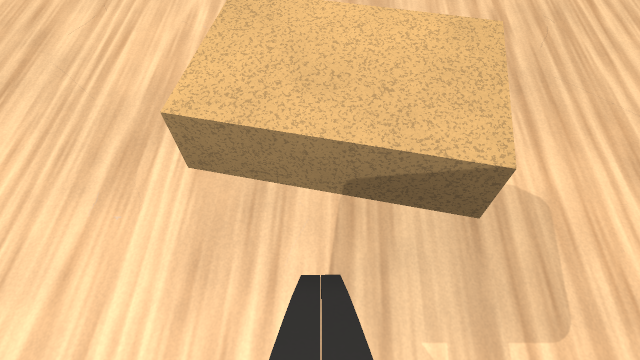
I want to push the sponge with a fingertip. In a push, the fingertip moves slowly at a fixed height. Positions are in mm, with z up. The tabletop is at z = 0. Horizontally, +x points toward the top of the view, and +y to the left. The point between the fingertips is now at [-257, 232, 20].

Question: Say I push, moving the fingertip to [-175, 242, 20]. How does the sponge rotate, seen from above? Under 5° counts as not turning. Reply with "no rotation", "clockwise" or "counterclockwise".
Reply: clockwise
